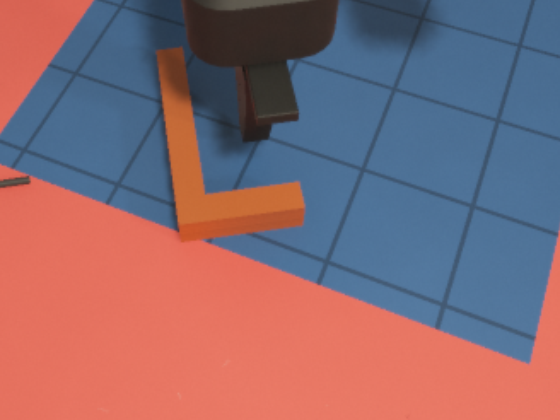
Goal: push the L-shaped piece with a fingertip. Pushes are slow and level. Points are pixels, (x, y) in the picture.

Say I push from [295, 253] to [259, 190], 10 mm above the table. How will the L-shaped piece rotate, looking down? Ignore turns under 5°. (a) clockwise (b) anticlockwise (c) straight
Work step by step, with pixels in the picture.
In the picture, it goes mostly up.
The center of mass is at [202, 159].
The push's line passes right of the center of mass.
Pushing up, right of the center of mass, turns it counterclockwise.
Answer: b
